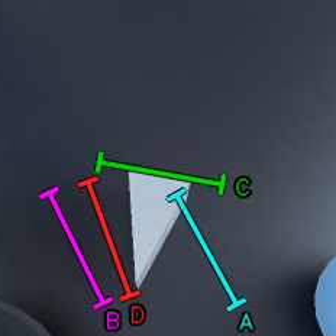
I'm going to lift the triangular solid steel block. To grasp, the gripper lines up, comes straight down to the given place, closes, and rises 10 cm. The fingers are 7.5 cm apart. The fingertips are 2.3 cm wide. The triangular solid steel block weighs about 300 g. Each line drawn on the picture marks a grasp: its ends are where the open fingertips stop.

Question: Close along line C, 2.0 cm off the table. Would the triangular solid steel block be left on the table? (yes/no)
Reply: no
